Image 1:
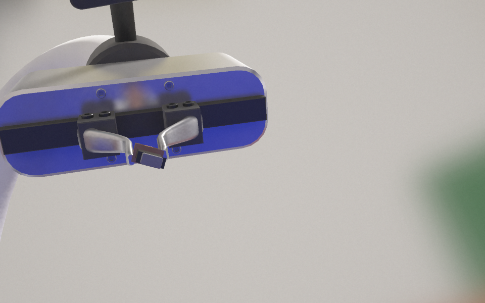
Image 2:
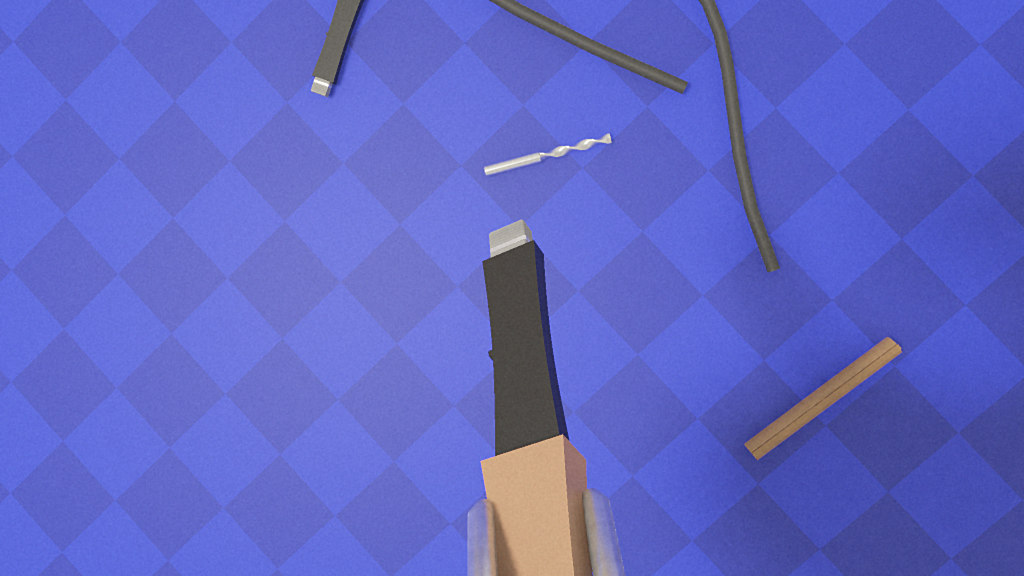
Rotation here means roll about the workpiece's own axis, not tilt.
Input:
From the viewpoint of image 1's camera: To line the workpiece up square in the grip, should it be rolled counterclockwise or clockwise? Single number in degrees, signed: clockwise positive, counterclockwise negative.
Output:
-23
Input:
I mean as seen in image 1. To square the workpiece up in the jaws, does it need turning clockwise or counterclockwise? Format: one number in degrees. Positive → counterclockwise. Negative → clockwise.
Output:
23
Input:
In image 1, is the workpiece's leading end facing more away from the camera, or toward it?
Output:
toward
